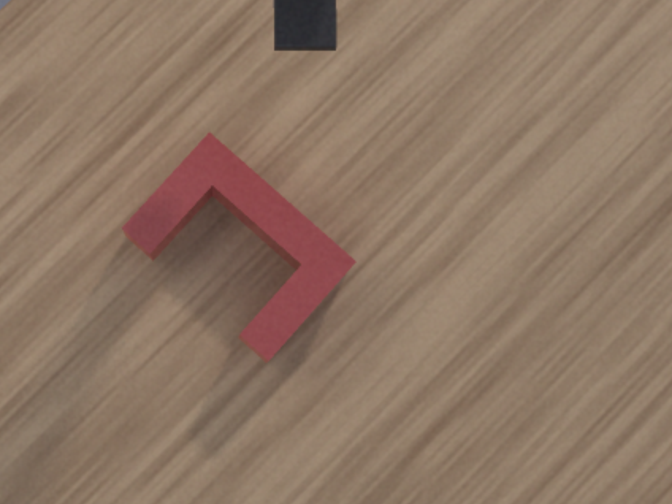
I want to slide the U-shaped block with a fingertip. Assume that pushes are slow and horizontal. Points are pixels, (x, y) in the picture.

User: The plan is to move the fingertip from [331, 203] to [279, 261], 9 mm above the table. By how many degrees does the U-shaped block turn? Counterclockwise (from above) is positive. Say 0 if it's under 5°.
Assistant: -28
